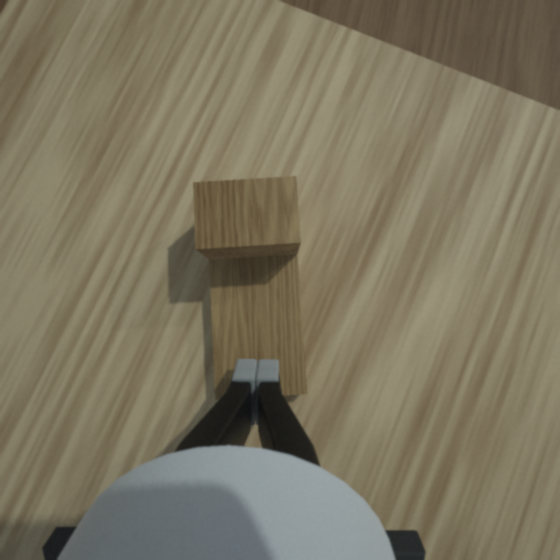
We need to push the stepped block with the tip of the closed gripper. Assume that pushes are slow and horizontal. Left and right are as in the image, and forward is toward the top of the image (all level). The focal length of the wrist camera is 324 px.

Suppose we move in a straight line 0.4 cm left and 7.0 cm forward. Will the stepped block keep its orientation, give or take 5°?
Yes.

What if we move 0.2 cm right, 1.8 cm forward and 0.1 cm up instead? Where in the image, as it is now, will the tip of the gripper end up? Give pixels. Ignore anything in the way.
(263, 343)

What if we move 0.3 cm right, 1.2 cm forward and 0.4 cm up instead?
(263, 356)
